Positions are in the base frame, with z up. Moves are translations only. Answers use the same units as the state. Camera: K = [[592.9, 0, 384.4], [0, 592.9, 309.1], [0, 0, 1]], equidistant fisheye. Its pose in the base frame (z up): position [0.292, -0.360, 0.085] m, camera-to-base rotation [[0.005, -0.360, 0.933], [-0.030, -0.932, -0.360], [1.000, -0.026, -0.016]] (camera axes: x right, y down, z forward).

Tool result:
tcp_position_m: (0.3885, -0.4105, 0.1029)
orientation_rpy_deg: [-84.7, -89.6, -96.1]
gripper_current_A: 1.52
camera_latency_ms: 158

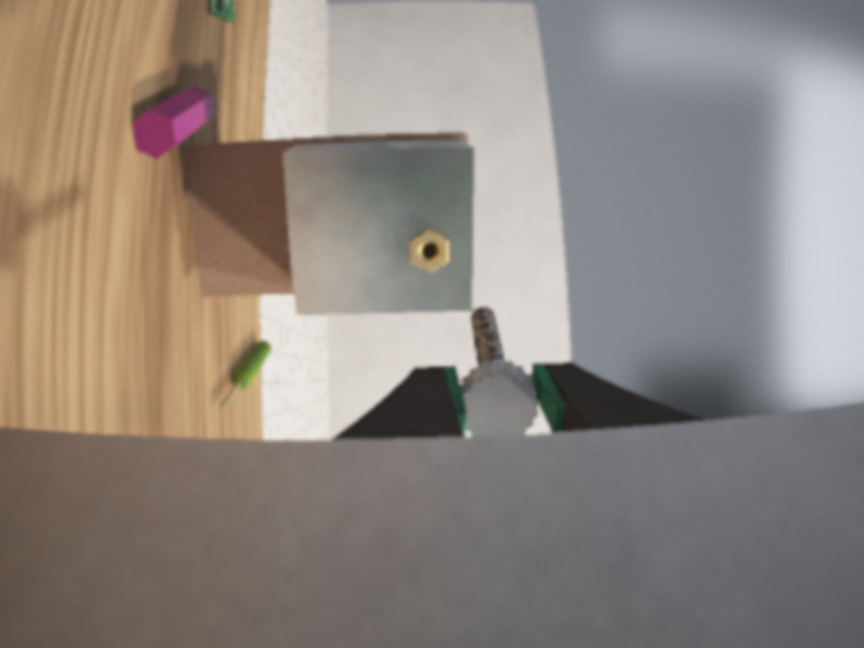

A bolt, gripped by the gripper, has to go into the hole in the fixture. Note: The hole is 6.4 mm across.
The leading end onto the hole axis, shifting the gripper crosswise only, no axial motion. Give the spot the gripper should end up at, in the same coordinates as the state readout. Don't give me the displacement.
(0.3885, -0.4161, 0.0956)
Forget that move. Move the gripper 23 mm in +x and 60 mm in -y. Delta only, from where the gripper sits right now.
(0.0230, -0.0600, 0.0000)
